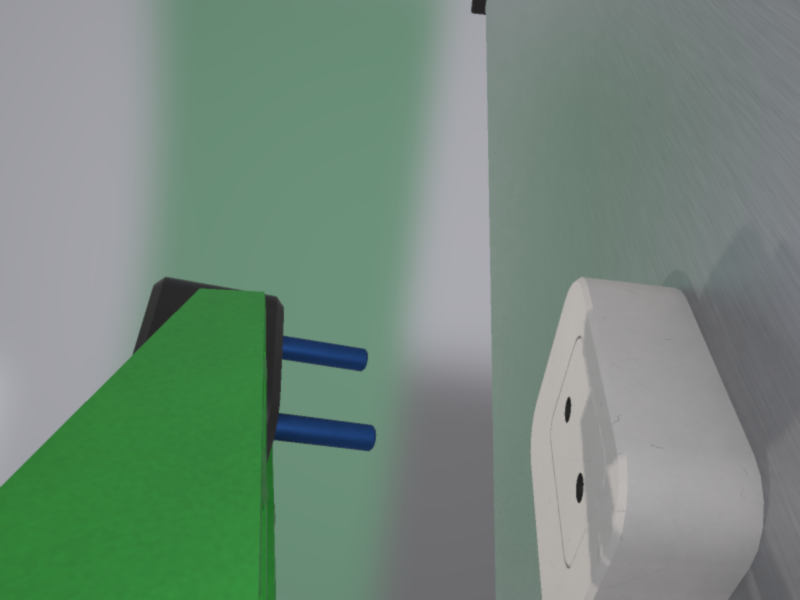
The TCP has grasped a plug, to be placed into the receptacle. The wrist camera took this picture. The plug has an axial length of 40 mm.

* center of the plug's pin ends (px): (369, 397)
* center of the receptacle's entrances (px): (573, 446)
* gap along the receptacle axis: 38.6 mm
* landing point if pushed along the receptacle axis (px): (585, 423)

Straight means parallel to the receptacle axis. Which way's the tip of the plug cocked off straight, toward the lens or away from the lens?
Away

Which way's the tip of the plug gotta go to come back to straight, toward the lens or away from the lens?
Toward

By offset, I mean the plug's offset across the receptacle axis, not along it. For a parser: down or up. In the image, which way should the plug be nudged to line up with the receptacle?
down

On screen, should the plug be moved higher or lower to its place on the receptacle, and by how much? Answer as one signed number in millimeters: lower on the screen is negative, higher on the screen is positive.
-4.3 mm

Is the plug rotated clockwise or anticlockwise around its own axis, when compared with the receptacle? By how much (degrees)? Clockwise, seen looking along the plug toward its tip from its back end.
0°

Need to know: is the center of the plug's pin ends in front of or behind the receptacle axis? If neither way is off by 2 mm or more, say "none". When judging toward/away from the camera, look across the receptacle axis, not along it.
in front

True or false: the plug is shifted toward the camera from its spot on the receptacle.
True
